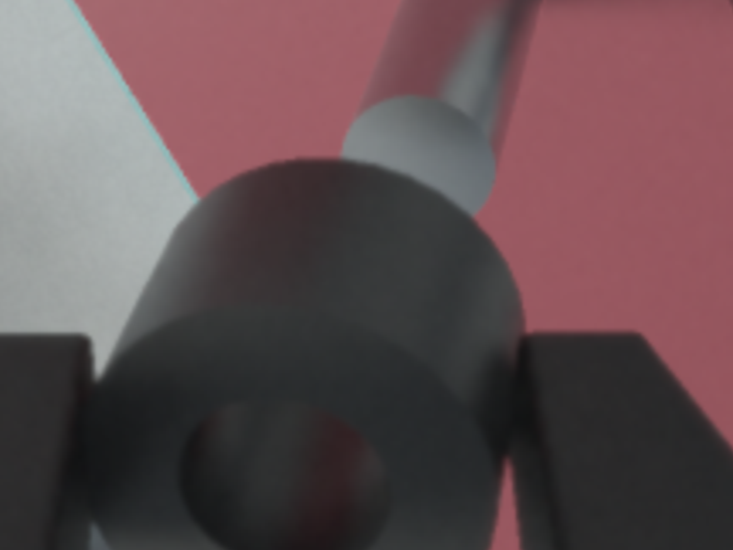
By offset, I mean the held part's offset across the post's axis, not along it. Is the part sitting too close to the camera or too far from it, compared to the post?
Too close
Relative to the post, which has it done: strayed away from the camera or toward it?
toward
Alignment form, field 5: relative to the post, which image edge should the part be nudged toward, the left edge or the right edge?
Right edge
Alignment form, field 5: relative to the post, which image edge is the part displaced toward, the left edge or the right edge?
Left edge
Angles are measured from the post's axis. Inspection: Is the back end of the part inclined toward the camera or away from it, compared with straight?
The back end is inclined 3° toward the camera.
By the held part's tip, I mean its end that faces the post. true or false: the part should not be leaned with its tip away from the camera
true
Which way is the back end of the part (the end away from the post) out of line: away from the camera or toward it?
Toward it
